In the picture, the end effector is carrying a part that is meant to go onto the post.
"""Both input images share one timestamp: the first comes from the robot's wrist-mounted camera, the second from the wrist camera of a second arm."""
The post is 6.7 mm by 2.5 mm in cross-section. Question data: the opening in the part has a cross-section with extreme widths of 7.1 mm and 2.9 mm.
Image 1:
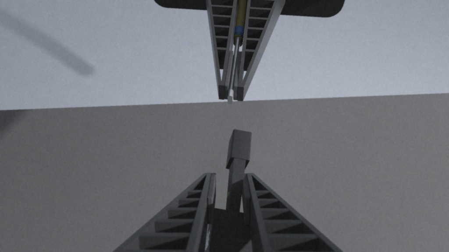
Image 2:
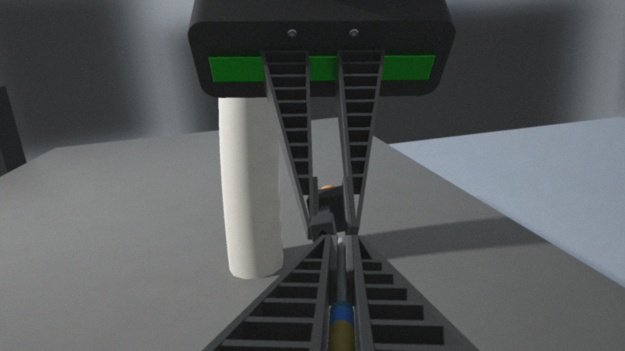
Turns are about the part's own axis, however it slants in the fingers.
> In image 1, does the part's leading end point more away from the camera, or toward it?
away

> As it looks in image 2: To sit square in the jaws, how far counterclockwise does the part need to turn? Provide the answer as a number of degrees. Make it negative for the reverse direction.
-10

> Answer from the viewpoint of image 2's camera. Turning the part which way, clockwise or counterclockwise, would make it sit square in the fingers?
clockwise
